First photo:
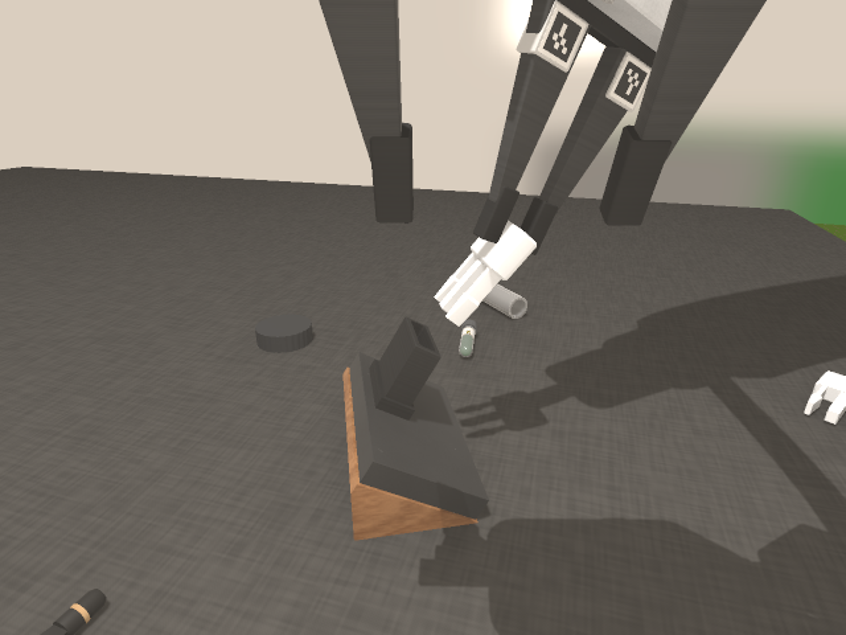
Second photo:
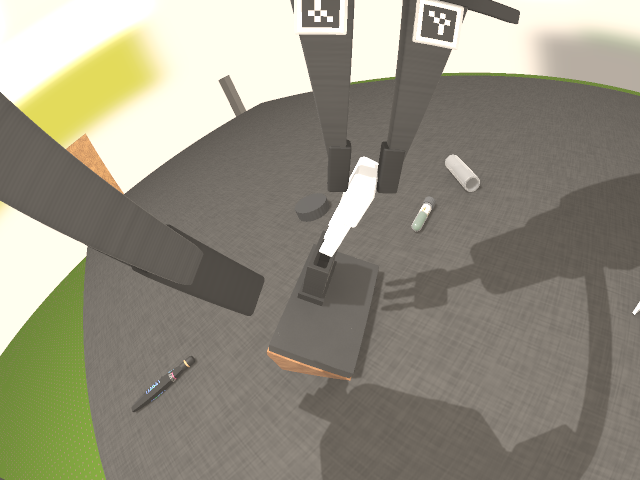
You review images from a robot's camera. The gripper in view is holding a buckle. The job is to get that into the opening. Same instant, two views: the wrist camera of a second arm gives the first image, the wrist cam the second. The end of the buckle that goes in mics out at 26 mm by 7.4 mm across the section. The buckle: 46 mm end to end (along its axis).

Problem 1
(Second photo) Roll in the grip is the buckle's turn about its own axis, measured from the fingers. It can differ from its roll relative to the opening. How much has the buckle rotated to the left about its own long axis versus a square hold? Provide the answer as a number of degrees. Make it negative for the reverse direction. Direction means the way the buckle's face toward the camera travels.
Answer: 15

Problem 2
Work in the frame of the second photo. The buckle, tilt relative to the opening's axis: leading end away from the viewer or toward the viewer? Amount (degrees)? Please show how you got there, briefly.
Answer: If it were straight, the buckle would be seen about 44° from end-on
It's seen about 44° from end-on
Its tail end leans 44 - 44 = 0°
So: 0°

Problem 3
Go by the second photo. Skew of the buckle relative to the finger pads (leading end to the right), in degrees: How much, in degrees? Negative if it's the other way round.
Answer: -18

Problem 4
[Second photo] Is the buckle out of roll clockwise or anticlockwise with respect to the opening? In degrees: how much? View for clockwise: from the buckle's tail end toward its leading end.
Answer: 2° anticlockwise

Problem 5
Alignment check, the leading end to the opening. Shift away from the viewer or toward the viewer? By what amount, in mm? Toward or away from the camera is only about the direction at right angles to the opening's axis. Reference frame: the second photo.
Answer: 5.6 mm away

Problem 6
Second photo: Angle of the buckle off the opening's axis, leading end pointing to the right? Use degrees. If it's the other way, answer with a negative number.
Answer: -10
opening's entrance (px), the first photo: [422, 335]
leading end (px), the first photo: [446, 311]
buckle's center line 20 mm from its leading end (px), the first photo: [476, 276]
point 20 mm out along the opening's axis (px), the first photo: [444, 298]
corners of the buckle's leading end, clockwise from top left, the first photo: [433, 296], [445, 305], [459, 327], [446, 317]
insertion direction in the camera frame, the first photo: [-0.50, 0.83, 0.27]
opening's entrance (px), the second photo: [325, 250]
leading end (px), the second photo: [330, 238]
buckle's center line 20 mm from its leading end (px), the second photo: [344, 214]
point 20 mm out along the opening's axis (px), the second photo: [332, 226]
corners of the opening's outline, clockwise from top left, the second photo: [325, 233], [337, 237], [326, 269], [312, 264]
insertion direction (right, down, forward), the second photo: [-0.15, 0.65, 0.74]
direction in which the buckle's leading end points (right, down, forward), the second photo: [-0.32, 0.59, 0.74]
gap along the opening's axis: 16.4 mm
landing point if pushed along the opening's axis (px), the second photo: [325, 257]
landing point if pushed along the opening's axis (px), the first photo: [427, 341]

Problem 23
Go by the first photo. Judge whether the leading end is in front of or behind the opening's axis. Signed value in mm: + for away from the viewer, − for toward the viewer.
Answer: -4.6

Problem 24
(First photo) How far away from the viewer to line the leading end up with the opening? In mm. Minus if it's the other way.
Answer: 4.6

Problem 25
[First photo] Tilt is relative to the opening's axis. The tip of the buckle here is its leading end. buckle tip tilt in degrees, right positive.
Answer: -9

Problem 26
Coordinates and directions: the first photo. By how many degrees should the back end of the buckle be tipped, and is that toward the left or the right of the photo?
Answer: 9°, toward the left.
